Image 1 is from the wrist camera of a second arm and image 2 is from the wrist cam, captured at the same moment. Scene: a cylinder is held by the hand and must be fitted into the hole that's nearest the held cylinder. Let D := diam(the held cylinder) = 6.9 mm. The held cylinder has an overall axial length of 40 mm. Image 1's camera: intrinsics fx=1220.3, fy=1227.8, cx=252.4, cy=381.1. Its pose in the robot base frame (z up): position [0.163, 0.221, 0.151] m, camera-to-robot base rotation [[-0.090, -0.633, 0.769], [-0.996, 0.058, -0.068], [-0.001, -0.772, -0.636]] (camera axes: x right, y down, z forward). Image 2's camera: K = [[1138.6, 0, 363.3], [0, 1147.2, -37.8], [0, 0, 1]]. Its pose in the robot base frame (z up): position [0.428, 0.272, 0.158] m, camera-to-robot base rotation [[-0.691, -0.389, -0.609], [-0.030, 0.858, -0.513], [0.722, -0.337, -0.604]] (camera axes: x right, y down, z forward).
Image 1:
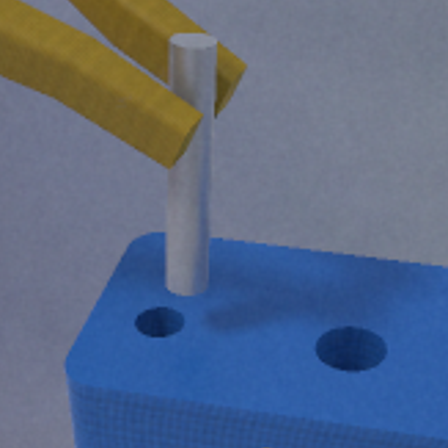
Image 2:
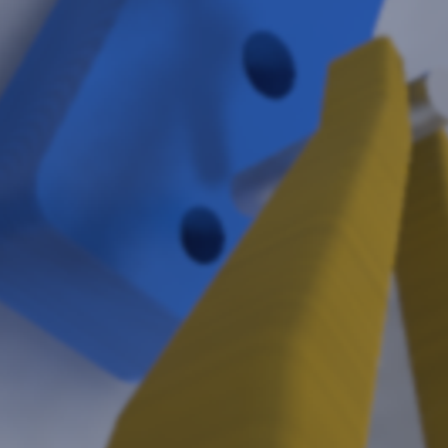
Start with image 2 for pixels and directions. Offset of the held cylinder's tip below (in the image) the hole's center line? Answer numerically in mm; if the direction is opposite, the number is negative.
-3.6
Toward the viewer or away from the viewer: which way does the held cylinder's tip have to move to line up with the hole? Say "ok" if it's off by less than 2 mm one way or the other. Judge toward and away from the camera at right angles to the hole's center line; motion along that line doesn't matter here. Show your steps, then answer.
Image 2: tip at [249, 193], hole at [202, 235]
Image 1: tip at [186, 284], hole at [159, 322]
Let g be the gap along the axis, d the offset away from image 2's camera, and s the offset downward in image 2
s ≈ -3.6 mm
In image 2 it looks 7.9 mm out along the axis: 0.65 g + 0.76 d + 0.01 s = 7.9
In image 1 it looks 5.8 mm out along the axis: 0.8 g - 0.53 d - 0.27 s = 5.8
Solving: g = 8.3 mm, d = 3.4 mm
So: Toward
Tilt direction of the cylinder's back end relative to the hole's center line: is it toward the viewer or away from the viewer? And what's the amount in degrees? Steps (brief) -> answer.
If it were straight, the cylinder would be seen about 43° from end-on
It's seen about 41° from end-on
Its back end leans 43 - 41 = 2° toward the viewer, so its tip points away from the viewer
So: Toward, 2°
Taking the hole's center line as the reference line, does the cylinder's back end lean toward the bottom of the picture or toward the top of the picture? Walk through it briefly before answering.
Tip at [249, 193]
30 mm back along its center line: [390, 122]
If it were straight, that would be at [405, 142]
The difference has a component of 23.6 px toward the top of the picture
At about 7.99 px/mm, that's 23.6 / 7.99 = 3.0 mm
Its back end leans asin(3.0 / 30) = 6° that way, so its tip points toward the bottom of the picture
So: Up
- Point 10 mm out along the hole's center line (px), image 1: [156, 272]
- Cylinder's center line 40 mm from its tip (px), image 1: [193, 42]
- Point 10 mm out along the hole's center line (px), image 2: [248, 221]
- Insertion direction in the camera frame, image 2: [-0.72, 0.34, 0.60]
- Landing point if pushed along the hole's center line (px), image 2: [213, 205]
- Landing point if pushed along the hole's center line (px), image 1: [188, 325]
